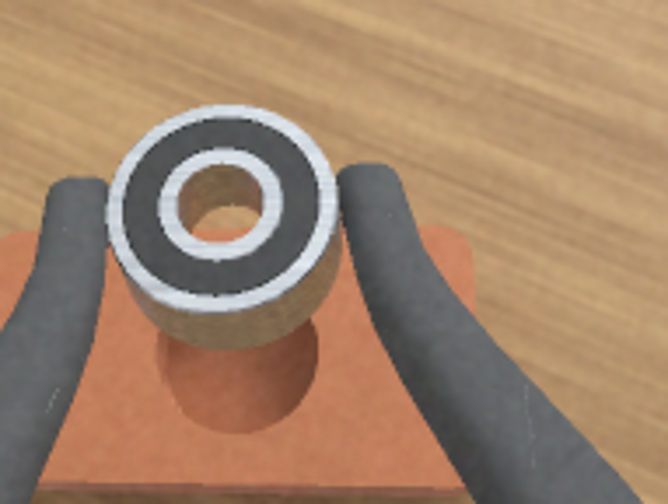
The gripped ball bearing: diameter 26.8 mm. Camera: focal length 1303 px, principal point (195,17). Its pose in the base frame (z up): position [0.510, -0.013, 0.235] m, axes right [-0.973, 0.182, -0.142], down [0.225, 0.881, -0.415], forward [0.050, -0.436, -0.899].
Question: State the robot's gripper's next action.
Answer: Tilt the gripped ball bearing's rear end 11 degrees down in the image, pivoting on its bottom. Move the gripped ball bearing 6.7 mm left. Then slide it straight in.

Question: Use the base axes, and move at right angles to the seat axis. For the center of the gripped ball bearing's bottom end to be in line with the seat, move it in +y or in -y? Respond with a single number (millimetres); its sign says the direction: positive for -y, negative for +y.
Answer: +0.8

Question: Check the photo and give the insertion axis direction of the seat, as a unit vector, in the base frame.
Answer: [0.00, 0.00, -1.00]

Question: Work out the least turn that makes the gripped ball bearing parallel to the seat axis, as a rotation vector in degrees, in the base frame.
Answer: [-11, 2, 0]

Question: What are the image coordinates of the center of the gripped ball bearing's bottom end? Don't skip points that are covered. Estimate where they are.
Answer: (230,243)

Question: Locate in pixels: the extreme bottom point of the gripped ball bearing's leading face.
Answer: (229,350)

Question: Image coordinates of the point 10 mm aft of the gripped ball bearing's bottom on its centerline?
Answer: (220,205)

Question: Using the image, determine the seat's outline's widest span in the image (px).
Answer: 167 px

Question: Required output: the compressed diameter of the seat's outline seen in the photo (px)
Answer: 162 px

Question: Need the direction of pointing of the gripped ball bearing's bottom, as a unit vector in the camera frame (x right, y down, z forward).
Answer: [0.14, 0.58, 0.80]

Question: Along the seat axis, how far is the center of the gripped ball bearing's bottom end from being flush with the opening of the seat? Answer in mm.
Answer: Hard to tell when looking along the axis: roughly 45 to 68 mm. A look from the side would settle it.

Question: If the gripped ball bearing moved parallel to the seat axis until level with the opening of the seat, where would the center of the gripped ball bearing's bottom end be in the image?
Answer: (277,345)

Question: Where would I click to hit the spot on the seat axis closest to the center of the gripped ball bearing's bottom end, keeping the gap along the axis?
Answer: (175,248)
